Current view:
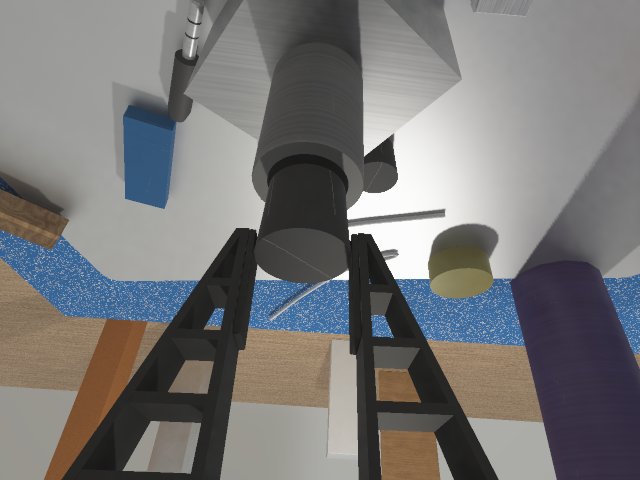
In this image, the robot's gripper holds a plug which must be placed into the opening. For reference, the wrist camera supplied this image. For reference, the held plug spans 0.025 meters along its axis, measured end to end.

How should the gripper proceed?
It's lined up and straight, so push it straight in.
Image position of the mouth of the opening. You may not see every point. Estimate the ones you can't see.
[307, 184]
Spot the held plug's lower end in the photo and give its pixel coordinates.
[307, 192]
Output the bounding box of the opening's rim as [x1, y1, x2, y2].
[267, 154, 348, 211]
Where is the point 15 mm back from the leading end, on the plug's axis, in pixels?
[304, 230]
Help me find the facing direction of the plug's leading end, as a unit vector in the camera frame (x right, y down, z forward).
[0.03, -0.80, 0.60]
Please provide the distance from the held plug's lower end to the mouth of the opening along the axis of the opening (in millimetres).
3.0 mm
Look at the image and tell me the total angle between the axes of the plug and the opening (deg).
2°
